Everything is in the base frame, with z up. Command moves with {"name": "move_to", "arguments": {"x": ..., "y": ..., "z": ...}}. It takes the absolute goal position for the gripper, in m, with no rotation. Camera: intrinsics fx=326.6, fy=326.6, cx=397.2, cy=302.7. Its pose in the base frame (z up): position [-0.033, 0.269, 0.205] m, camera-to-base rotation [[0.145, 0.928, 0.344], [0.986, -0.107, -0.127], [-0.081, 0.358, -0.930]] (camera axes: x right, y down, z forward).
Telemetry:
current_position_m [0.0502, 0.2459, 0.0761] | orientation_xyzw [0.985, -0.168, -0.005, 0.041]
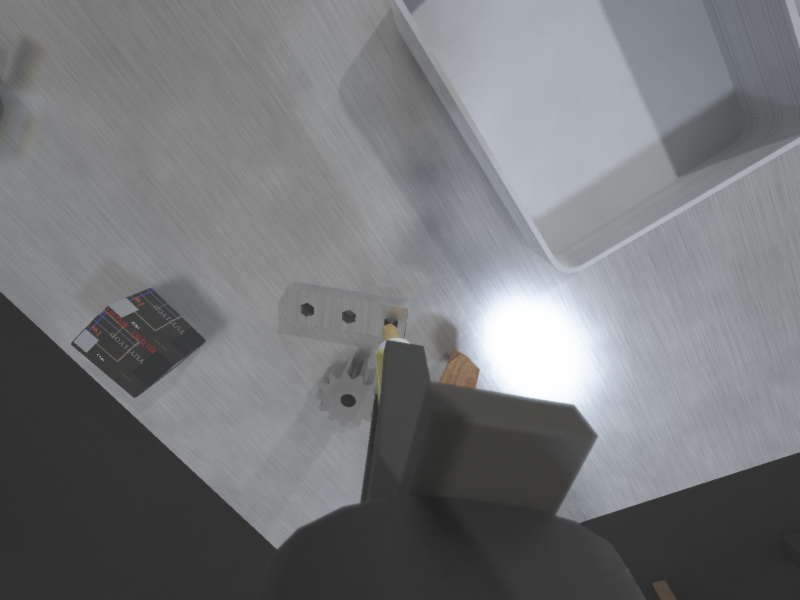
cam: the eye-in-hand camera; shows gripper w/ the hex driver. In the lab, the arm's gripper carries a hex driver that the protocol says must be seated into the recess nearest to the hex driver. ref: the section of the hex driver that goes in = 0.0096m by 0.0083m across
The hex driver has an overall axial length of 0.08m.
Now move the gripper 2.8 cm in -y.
{"name": "move_to", "arguments": {"x": 0.0502, "y": 0.2179, "z": 0.0761}}
